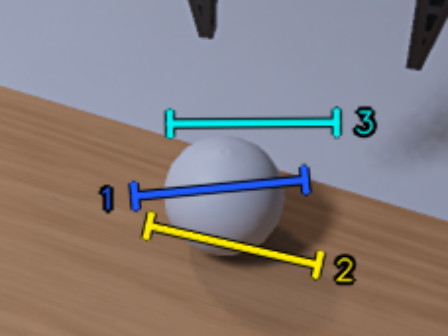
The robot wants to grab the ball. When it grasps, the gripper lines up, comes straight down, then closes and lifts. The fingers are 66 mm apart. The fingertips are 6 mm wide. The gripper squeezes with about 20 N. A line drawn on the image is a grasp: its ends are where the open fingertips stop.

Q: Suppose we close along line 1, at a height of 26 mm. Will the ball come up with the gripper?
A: Yes
